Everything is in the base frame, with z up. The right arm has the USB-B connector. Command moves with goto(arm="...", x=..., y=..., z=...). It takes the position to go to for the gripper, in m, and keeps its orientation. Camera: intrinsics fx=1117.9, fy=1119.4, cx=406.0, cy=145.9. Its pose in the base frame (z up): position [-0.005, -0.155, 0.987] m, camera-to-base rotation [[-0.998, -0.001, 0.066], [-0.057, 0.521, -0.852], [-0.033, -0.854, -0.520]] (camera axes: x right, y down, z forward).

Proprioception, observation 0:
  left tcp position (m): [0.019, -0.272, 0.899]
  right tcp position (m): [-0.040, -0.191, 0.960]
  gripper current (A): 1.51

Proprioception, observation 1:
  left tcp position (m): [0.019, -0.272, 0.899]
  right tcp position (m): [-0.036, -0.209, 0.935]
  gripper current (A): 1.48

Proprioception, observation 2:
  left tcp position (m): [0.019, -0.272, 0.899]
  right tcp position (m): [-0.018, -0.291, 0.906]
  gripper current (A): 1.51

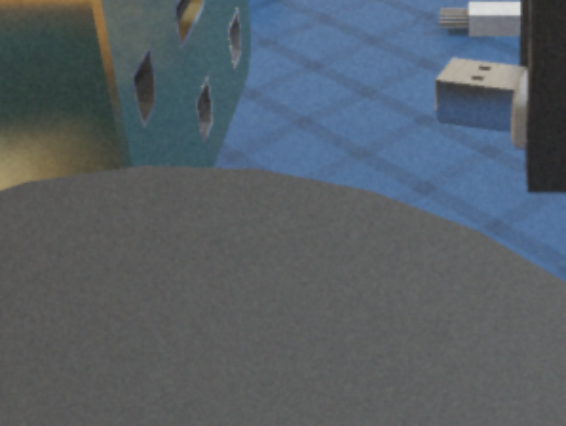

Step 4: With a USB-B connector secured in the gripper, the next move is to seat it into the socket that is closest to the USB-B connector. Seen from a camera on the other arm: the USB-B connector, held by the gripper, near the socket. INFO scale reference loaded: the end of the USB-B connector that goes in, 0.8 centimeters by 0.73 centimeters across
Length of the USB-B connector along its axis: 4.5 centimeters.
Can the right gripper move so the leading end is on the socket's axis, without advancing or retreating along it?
goto(arm="right", x=-0.018, y=-0.291, z=0.907)
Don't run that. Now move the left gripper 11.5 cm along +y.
goto(arm="left", x=0.019, y=-0.157, z=0.899)
